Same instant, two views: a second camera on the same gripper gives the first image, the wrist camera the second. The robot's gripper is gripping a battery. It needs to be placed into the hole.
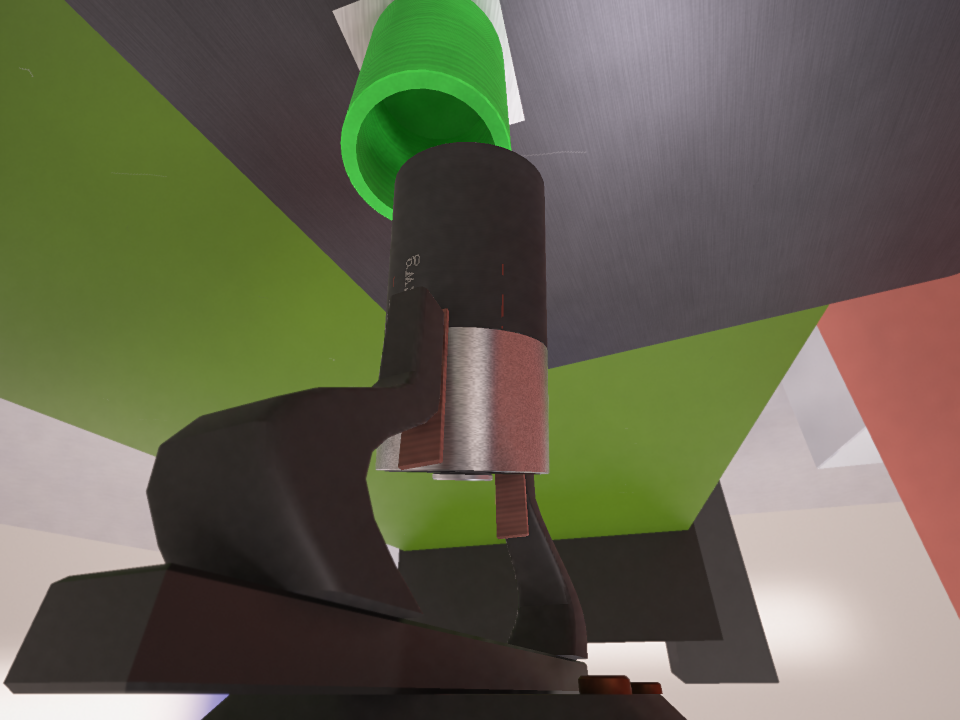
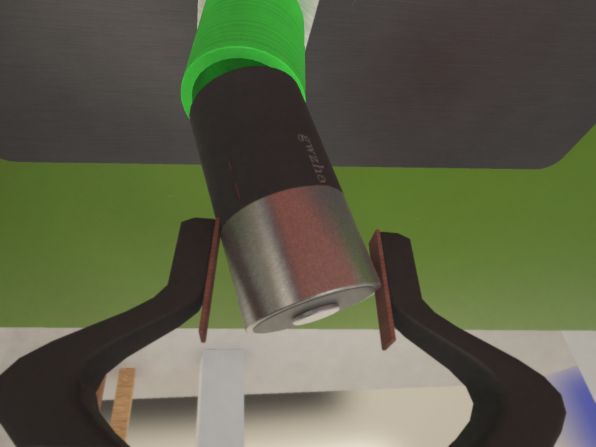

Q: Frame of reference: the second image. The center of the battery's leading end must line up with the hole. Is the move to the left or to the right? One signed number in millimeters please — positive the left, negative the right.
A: +1.0
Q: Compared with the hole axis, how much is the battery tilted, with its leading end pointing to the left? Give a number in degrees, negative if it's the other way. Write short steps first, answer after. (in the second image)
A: Leading end at (246, 110)
50 mm back along its center line: (300, 268)
If it were straight, that would be at (228, 259)
The difference has a component of 75.3 px to the right
At about 4.35 px/mm, that's 75.3 / 4.35 = 17.3 mm
Its rear end leans asin(17.3 / 50) = 20° that way, so its leading end points to the left
Final answer: +20
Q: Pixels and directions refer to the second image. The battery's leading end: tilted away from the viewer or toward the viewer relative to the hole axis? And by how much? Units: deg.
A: Toward, 8 degrees
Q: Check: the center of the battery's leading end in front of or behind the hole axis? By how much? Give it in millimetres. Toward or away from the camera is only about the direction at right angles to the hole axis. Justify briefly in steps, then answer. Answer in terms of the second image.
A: The second image: leading end at (246, 110), hole at (244, 105)
The first image: leading end at (469, 192), hole at (427, 162)
Let g be the gap along the axis, d the offset away from the second image's camera, and s the offset to the right in the second image
s ≈ 1.0 mm
In the second image it looks 1.2 mm out along the axis: 0.62 g + 0.79 d = 1.2
In the first image it looks 10.0 mm across the axis (right is positive): -0.88 d + 0.48 s = 10.0
Solving: g = 15.7 mm, d = -10.8 mm
Final answer: In front, 10.8 mm
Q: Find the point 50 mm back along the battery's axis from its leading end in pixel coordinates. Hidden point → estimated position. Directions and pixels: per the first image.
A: (464, 416)
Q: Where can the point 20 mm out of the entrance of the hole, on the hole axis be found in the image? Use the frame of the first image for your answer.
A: (421, 213)
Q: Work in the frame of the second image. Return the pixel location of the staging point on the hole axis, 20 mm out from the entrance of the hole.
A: (238, 147)
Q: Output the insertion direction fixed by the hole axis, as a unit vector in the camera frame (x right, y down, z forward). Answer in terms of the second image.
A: [0.00, -0.82, 0.58]
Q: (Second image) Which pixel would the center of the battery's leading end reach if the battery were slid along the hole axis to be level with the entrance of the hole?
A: (250, 78)
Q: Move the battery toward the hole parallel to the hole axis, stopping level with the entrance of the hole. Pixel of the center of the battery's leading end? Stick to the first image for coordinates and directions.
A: (470, 152)
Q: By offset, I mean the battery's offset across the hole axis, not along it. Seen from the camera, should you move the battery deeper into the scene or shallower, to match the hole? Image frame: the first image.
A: Deeper
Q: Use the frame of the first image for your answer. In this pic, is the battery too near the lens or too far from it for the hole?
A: Too near
